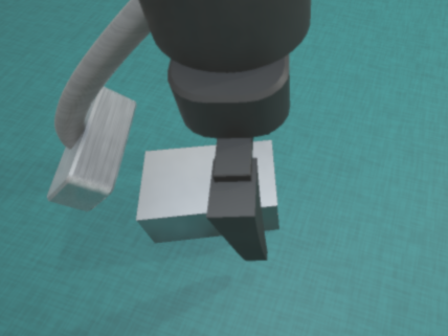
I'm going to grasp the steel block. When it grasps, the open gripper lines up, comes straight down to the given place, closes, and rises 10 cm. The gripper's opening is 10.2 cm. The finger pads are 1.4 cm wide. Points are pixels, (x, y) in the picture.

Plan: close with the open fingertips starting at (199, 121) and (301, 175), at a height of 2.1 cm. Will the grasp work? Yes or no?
No
